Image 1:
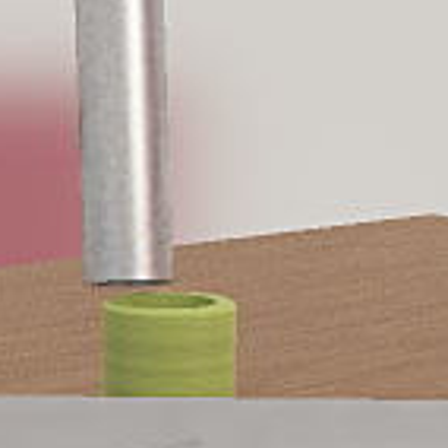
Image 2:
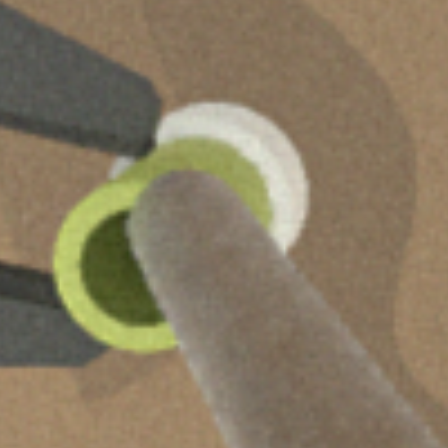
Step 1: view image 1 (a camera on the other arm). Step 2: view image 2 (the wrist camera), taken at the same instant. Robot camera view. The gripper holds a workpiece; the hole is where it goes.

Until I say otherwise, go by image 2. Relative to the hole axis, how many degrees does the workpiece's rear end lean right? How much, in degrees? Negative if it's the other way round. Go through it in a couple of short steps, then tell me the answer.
Tip at [188, 228]
50 mm back along its center line: [282, 376]
If it were straight, that would be at [42, 372]
The difference has a component of 235.3 px right
At about 19.91 px/mm, that's 235.3 / 19.91 = 11.8 mm
Its rear end leans asin(11.8 / 50) = 14° that way, so its tip points left
Answer: 14
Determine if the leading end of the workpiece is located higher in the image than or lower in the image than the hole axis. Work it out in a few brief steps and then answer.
Tip at [188, 228], hole at [140, 268]
Gap along the axis ≈ 1.1 mm
Pushed straight in, it lands at [190, 225]
Its miss has a component of 41.9 px toward the top of the picture
Scale that way ≈ 14.36 px/mm
Offset = 41.9 / 14.36 = 2.9 mm
Answer: higher
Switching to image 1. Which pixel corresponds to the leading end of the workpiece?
[129, 283]
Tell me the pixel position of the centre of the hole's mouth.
[169, 300]
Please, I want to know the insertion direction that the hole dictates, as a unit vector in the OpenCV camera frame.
[-0.01, 0.98, 0.22]
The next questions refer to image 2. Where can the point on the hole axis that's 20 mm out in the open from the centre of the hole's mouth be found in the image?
[87, 319]
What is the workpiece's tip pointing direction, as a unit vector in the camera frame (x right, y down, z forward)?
[-0.29, -0.26, 0.92]
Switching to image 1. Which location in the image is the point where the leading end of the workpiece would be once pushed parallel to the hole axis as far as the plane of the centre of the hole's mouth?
[129, 295]
